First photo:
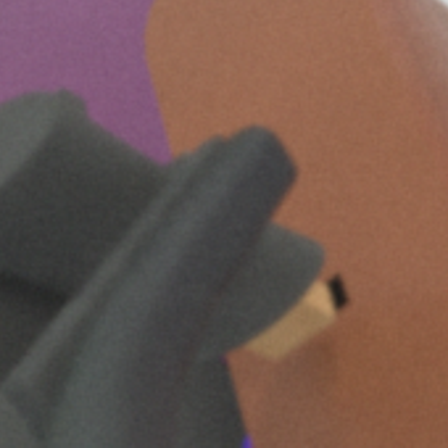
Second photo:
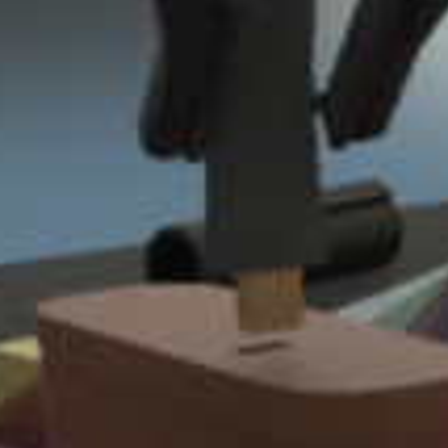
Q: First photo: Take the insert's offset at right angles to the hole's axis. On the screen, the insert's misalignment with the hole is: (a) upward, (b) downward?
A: (b) downward
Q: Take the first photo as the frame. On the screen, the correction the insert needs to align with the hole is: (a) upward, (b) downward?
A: (a) upward
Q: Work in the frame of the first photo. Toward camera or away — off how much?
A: 2 mm toward the camera.
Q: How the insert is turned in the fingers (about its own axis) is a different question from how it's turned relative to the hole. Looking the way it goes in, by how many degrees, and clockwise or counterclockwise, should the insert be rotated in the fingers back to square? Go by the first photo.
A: It should be rotated 11° clockwise back to square.
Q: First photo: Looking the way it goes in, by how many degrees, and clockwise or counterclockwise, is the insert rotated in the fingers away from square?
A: It's rotated 11° counterclockwise away from square.
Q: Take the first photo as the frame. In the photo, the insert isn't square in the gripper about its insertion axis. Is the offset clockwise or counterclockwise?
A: Counterclockwise
